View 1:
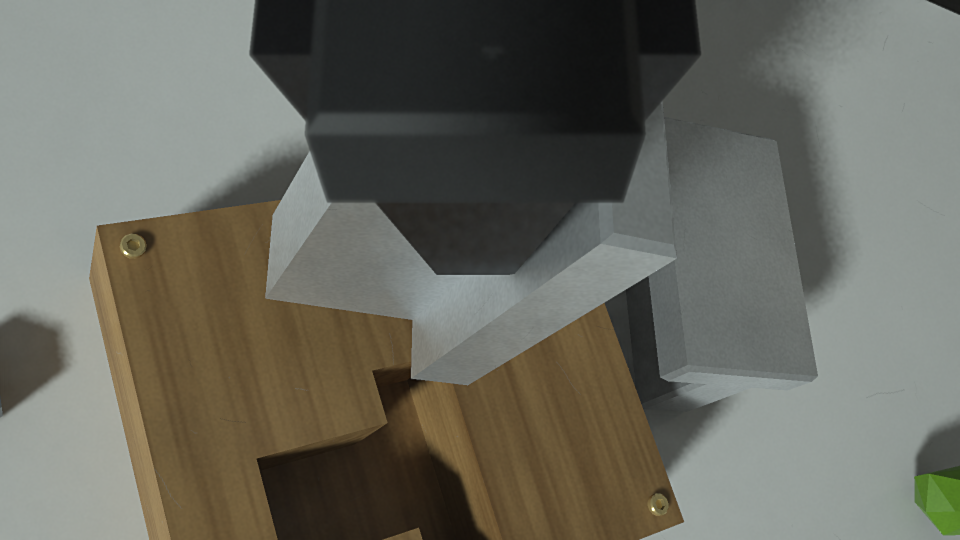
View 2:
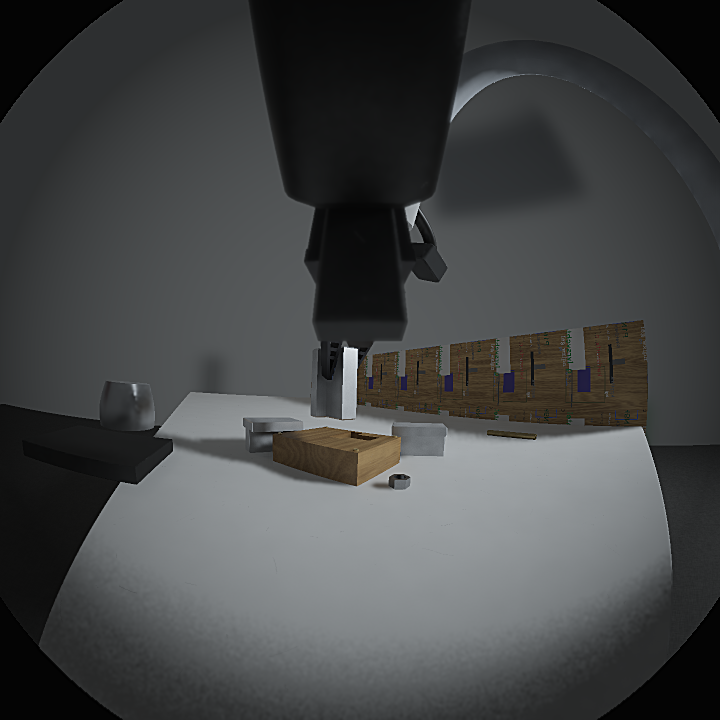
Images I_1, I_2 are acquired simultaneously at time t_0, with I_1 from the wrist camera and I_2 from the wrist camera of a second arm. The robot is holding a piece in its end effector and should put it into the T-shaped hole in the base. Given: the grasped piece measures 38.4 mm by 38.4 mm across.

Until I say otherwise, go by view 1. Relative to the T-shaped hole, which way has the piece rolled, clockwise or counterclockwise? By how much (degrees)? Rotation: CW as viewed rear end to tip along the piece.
clockwise, 20°

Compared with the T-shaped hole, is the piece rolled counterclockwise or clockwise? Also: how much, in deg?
clockwise, 20°

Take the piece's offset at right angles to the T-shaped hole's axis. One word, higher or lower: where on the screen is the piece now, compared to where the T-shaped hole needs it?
higher

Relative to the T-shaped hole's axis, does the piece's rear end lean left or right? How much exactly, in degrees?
right, 1°

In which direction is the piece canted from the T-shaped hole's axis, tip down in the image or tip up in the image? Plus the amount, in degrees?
0°

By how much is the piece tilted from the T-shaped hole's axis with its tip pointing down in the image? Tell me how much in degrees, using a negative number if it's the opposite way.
0
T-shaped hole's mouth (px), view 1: x=378, y=481
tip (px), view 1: x=370, y=275
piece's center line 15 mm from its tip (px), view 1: x=398, y=245
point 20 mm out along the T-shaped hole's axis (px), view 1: x=413, y=464
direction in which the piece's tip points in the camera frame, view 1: [-0.41, 0.35, 0.84]
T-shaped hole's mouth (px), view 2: x=356, y=436
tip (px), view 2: x=337, y=417
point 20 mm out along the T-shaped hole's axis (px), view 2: x=357, y=418
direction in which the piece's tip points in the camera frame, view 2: [-0.03, 0.99, -0.11]
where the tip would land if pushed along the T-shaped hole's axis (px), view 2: x=336, y=441
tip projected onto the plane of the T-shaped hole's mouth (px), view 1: x=336, y=313

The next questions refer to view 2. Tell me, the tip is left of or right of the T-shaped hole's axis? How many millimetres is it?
left, 21 mm

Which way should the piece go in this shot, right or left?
It should go right.
